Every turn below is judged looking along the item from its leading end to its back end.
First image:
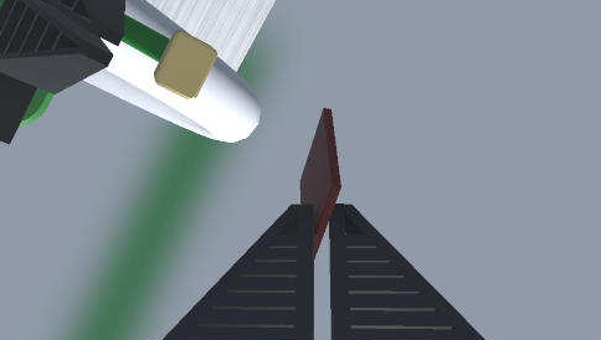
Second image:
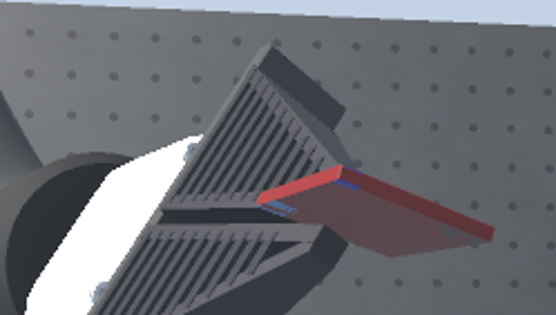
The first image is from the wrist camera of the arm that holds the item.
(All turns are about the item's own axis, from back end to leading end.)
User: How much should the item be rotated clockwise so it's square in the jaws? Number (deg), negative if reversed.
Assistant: 16
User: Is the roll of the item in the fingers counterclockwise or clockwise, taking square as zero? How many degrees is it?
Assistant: Counterclockwise, 16 degrees
